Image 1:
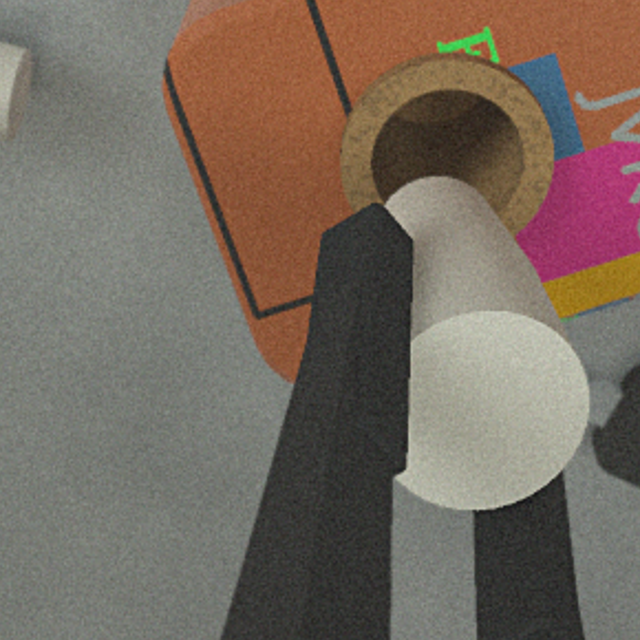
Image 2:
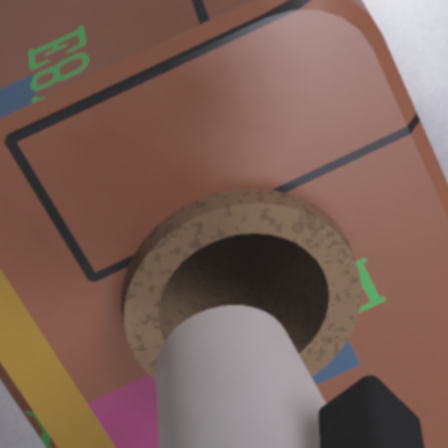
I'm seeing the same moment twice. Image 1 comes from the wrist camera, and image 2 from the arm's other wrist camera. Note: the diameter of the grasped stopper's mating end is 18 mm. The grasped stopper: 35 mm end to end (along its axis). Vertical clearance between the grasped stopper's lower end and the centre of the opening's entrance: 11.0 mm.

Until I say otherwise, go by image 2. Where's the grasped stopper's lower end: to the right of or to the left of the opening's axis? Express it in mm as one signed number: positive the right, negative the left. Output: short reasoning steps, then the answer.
Leading end at (223, 360), opening at (244, 306)
Gap along the axis ≈ 11.0 mm
Pushed straight in, it lands at (208, 296)
Its miss has a component of 32.6 px to the left
Scale that way ≈ 9.28 px/mm
Offset = 32.6 / 9.28 = 3.5 mm
So: -3.5

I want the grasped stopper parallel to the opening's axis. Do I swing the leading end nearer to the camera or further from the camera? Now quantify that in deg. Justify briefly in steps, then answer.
Leading end at (223, 360)
10 mm back along its center line: (243, 429)
If it were straight, that would be at (239, 426)
The difference has a component of 4.3 px further from the camera
At about 8.2 px/mm, that's 4.3 / 8.2 = 0.5 mm
Its back end leans asin(0.5 / 10) = 3° that way, so its leading end points nearer to the camera
So: 3 degrees further

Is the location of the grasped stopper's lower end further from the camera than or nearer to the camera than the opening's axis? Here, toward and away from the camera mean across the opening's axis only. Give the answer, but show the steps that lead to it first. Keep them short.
Image 2: leading end at (223, 360), opening at (244, 306)
Image 1: leading end at (435, 233), opening at (448, 162)
Let g be the gap along the axis, d the offset away from image 2's camera, and s the offset to the right in image 2
s ≈ -3.5 mm
In image 2 it looks 4.5 mm out along the axis: 0.6 g + 0.8 d + 0.01 s = 4.5
In image 1 it looks -3.0 mm across the axis (right is positive): 1.0 d + 0.08 s = -3.0
Solving: g = 11.2 mm, d = -2.7 mm
So: nearer
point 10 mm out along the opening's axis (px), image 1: (454, 198)
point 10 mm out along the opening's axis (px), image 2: (260, 364)
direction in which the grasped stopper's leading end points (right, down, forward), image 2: [-0.22, -0.44, 0.87]
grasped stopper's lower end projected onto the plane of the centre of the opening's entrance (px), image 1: (429, 191)
